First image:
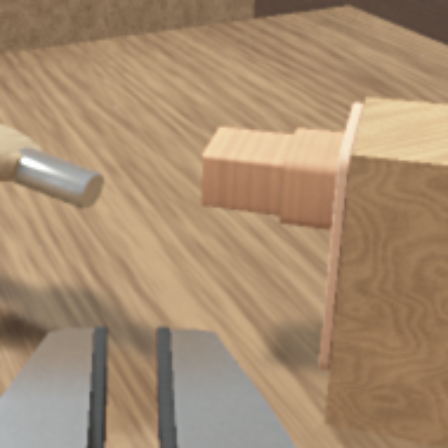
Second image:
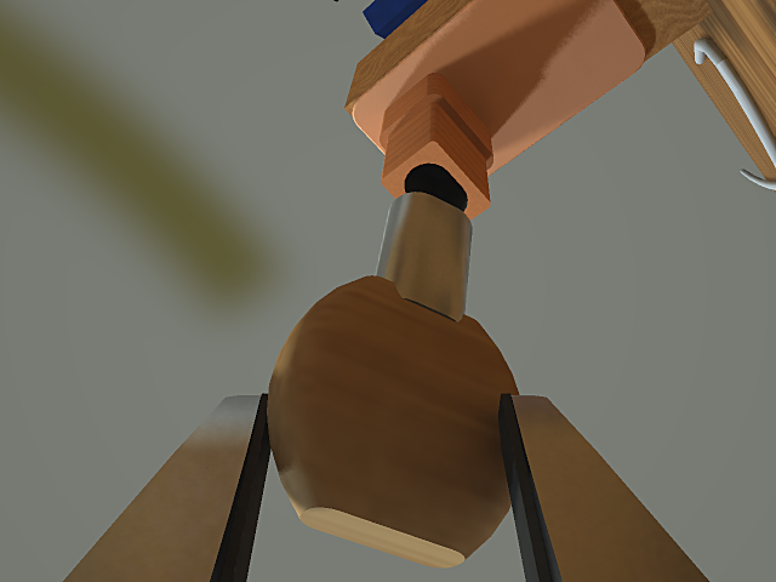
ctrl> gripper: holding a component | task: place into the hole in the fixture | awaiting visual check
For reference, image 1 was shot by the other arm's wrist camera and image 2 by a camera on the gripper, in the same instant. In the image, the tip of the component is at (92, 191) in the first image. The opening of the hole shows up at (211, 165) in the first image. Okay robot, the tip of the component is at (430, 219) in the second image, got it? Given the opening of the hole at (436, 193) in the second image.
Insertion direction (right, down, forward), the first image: [0.95, 0.12, -0.29]
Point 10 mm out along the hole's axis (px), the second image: (435, 216)
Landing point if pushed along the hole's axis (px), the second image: (432, 140)
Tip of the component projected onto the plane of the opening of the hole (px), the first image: (201, 206)

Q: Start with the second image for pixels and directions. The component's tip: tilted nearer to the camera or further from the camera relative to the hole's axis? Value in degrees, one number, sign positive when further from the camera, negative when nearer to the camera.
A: -12

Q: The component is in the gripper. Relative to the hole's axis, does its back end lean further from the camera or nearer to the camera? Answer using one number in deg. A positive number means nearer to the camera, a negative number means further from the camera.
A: -12
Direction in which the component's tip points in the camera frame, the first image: [0.90, 0.34, -0.28]

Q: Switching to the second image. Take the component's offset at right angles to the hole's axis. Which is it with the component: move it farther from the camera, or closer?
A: Move it farther from the camera, 13.1 mm.

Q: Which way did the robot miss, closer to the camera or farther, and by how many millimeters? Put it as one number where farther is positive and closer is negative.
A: -13.1 mm
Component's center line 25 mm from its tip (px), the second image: (414, 329)

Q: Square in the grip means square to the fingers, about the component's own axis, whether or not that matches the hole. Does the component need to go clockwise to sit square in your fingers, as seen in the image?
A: No

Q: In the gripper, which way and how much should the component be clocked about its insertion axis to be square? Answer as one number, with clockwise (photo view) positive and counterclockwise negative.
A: -27°
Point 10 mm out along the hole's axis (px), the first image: (177, 161)

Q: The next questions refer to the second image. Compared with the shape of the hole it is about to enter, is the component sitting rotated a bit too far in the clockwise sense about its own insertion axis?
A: No

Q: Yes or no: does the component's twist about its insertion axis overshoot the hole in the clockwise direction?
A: No
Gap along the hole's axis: 32.8 mm
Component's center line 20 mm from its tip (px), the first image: (33, 169)

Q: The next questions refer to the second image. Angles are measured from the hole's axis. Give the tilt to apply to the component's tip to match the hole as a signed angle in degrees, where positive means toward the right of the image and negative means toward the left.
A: -5°

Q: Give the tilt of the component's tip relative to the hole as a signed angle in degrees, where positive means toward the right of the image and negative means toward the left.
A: +5°
